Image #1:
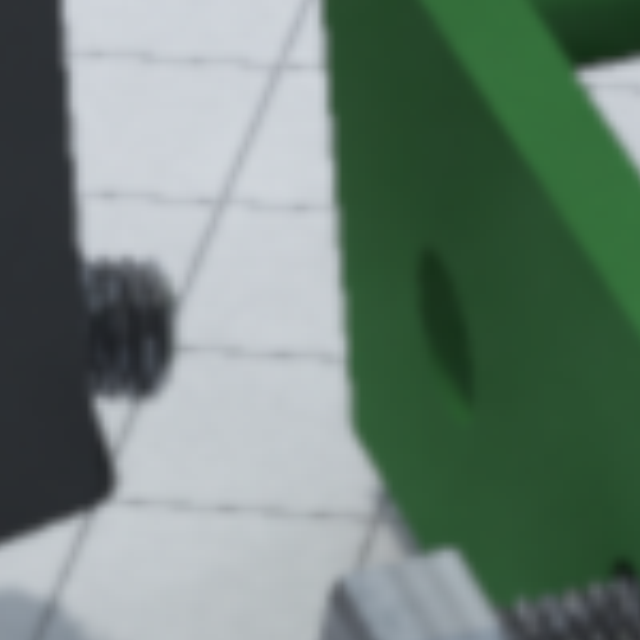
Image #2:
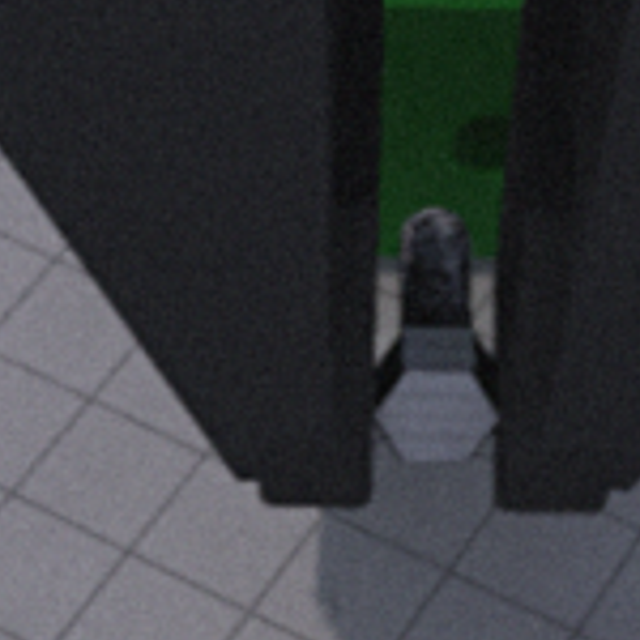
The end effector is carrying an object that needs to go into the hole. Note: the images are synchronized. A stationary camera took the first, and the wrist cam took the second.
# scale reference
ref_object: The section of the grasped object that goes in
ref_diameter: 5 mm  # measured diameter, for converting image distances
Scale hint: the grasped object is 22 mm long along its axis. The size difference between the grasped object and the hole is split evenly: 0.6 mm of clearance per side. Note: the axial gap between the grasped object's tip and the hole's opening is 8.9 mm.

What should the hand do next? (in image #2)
Swing the object's tail end 15.6° further from the camera, pivoting on its tip. Move the object 4 mm to the right. Then slide it straight in.
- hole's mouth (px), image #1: (445, 335)
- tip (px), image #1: (154, 330)
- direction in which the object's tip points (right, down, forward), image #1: [0.88, 0.01, 0.48]
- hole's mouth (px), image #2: (494, 146)
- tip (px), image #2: (435, 238)
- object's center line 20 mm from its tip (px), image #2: (436, 402)
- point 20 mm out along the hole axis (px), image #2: (495, 359)
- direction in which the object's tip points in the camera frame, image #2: [0.04, -0.65, 0.76]
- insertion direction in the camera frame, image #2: [0.04, -0.83, 0.56]
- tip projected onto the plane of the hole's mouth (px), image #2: (436, 146)
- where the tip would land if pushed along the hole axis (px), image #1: (408, 277)
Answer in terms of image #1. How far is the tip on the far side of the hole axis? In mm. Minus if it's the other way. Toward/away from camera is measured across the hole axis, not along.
+4
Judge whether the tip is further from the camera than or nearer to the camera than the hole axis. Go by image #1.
further
